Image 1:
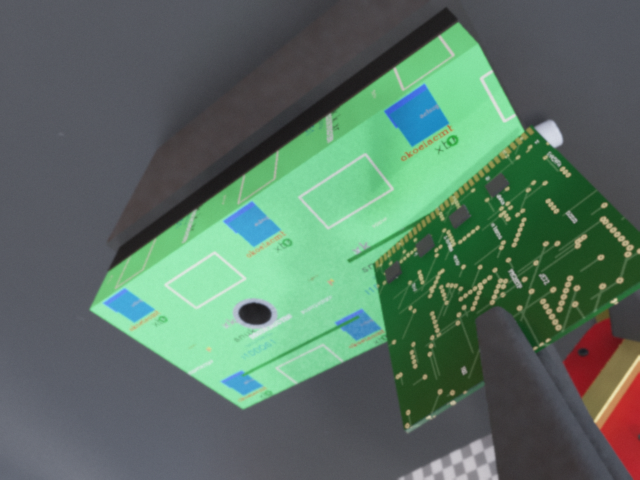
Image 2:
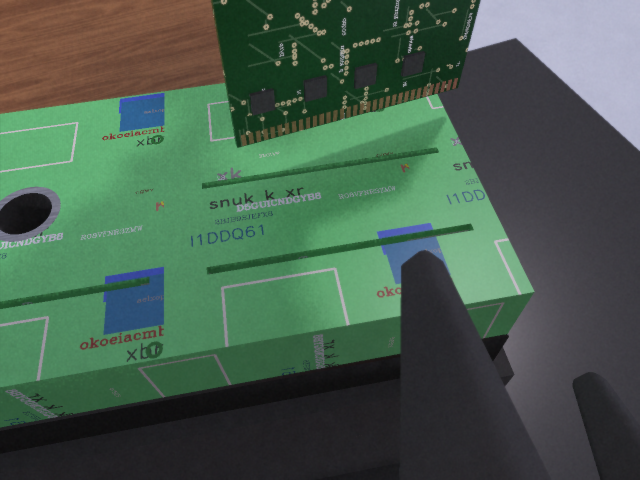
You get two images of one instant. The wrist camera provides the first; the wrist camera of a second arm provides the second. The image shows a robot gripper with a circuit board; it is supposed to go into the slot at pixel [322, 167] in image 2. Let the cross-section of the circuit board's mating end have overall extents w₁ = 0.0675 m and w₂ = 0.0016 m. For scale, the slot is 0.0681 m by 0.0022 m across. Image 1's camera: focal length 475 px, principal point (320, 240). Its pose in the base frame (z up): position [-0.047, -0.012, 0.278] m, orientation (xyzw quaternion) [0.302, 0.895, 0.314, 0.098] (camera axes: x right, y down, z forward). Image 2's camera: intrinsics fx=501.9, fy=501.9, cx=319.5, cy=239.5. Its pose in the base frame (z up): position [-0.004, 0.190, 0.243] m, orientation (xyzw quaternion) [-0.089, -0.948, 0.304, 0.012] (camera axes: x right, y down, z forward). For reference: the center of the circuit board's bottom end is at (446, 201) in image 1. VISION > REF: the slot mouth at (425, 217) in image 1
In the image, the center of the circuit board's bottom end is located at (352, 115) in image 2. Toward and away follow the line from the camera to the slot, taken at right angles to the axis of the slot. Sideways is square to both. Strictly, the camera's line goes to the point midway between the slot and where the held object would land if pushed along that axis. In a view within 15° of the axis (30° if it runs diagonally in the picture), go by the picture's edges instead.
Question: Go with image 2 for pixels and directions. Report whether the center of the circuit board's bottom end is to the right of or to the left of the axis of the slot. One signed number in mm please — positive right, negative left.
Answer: +9
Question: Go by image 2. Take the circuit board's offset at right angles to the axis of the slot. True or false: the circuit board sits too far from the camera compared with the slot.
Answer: True
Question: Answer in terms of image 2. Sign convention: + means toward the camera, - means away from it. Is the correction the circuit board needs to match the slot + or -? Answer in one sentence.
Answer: The correction is +.
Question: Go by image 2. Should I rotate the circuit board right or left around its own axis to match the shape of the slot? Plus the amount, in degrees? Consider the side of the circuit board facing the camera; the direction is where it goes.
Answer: Left, 12°
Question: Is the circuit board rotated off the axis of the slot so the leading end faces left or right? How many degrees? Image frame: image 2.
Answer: Left, 2°
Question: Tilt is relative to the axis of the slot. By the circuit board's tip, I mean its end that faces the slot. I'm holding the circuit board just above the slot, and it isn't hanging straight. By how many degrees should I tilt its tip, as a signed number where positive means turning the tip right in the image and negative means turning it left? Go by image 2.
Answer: 2°
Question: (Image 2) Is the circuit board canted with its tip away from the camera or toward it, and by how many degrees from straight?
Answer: Tip toward the camera, 2°
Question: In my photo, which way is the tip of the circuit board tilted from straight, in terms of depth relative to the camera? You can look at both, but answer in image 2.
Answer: Toward the camera
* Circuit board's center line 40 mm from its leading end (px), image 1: (483, 281)
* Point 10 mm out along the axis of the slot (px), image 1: (431, 234)
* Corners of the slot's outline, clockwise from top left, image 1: (348, 259), (511, 166), (514, 170), (351, 262)
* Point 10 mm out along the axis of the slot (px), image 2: (321, 141)
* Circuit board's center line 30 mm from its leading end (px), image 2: (359, 11)
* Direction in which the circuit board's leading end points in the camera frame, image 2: [0.00, 0.61, 0.79]
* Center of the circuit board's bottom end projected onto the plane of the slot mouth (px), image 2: (352, 140)
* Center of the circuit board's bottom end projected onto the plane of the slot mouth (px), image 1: (439, 186)
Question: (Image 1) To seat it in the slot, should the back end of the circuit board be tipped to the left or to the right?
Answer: left
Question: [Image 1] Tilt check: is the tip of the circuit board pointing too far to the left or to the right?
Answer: left
